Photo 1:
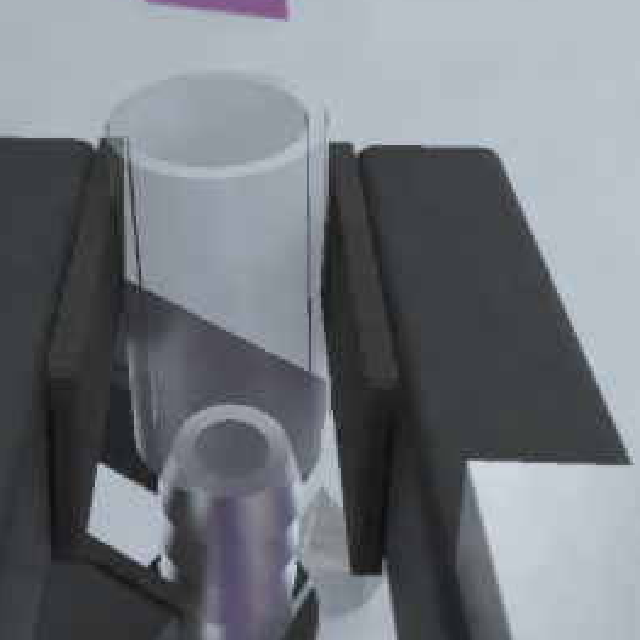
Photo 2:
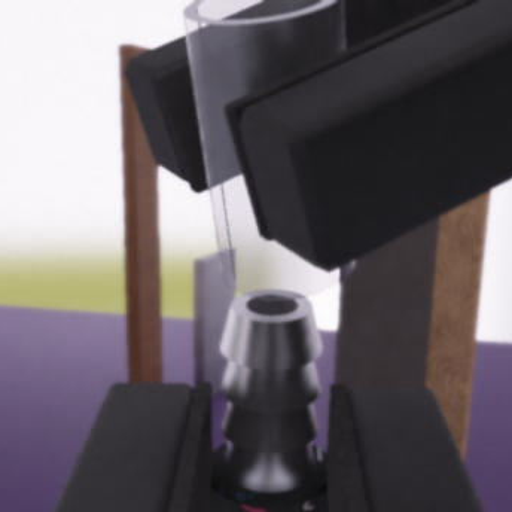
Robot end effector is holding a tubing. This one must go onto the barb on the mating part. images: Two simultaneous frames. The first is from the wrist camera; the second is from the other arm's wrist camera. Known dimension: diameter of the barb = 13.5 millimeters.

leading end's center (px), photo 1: (232,432)
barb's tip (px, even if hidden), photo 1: (231,448)
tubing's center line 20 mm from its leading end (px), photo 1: (222,242)
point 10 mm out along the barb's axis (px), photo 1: (234,374)
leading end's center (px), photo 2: (287,266)
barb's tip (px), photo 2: (272,305)
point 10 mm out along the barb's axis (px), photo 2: (273,229)
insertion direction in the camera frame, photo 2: [0.01, 0.85, 0.52]
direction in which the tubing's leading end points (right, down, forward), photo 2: [0.12, 0.77, 0.62]
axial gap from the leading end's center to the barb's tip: 5 mm
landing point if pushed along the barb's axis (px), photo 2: (286,302)
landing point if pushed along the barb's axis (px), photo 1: (231,467)
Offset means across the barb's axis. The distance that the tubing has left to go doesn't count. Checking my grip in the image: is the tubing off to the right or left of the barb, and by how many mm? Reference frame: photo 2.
Right, 2 mm
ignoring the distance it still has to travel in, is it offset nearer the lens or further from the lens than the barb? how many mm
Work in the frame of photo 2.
further from the lens, 1 mm
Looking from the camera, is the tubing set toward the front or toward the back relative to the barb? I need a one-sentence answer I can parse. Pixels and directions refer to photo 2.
It is set toward the back.
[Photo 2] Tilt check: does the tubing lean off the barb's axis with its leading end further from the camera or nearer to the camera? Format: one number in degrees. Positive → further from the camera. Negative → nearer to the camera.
8
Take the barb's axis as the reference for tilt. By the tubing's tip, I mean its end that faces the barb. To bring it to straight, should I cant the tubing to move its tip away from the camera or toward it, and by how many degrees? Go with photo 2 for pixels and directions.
Tip toward the camera, 8°
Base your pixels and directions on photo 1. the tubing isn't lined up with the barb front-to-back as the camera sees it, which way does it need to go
back, away from the camera
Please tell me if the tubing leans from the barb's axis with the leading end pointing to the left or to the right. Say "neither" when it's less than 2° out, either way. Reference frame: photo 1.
right
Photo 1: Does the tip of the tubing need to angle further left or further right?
Further left
